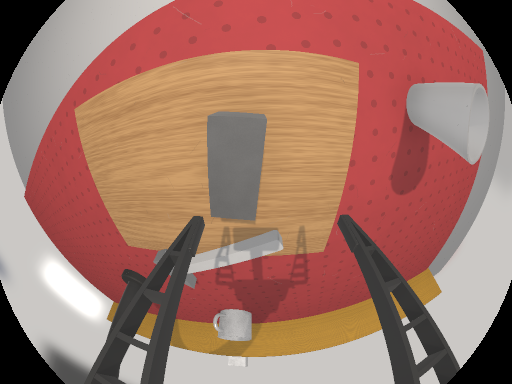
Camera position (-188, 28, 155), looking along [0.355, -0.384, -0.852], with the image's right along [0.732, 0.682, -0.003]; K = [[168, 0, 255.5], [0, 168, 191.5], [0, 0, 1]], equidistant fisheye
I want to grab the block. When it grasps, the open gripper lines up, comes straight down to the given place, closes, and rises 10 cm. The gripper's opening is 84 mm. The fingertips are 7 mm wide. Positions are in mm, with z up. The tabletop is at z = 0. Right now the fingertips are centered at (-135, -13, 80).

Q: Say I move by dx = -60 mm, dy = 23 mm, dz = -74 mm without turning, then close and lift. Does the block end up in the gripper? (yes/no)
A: no

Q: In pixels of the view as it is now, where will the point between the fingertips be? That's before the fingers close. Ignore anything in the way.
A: (235, 109)
